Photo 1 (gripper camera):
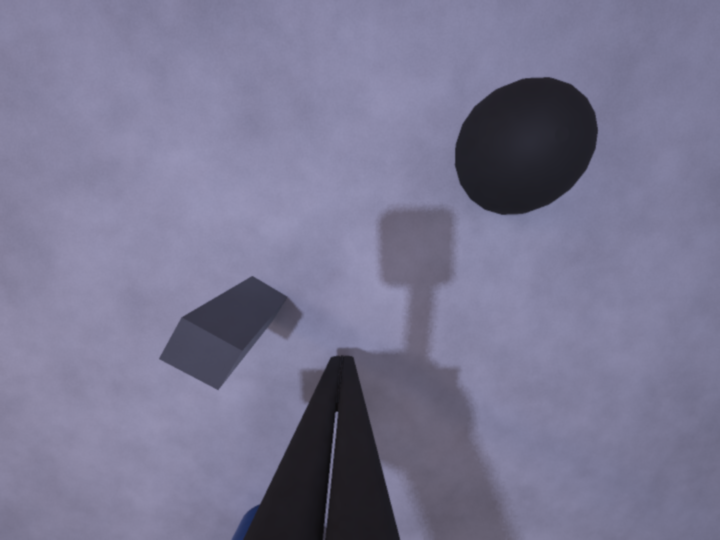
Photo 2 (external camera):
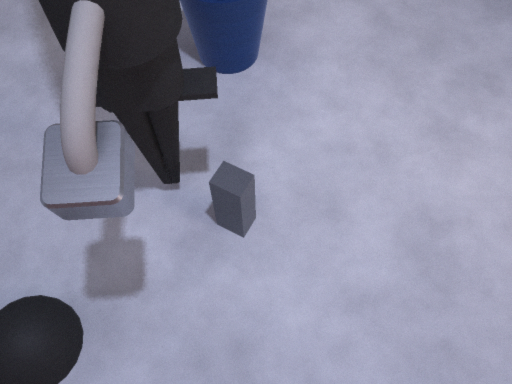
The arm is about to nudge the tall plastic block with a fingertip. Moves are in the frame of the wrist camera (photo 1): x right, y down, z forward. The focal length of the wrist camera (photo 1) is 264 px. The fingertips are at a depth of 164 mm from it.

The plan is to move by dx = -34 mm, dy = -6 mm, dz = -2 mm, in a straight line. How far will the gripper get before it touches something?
All the way
